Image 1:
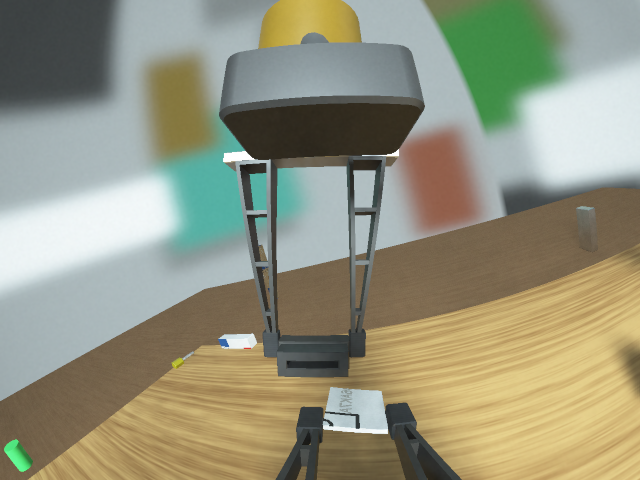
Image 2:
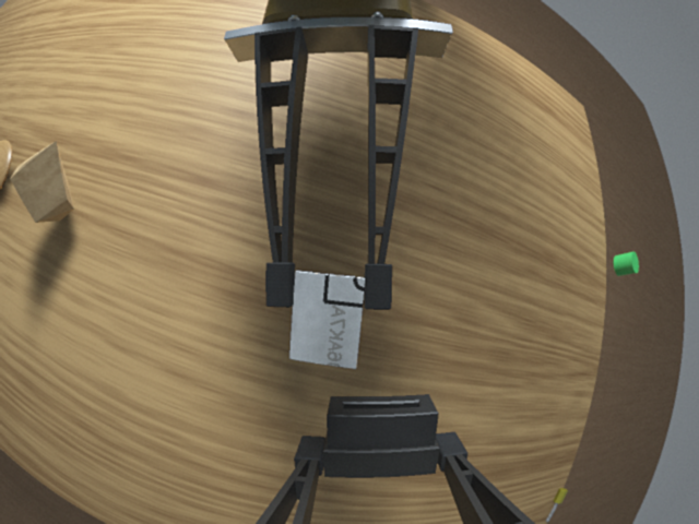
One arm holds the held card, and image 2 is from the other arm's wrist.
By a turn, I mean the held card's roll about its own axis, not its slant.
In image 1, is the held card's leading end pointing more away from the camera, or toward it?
away
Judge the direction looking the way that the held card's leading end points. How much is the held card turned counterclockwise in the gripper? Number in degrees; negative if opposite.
-5.6
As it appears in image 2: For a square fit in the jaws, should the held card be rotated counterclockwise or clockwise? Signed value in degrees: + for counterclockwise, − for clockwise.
5.6
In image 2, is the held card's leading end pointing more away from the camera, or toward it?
away
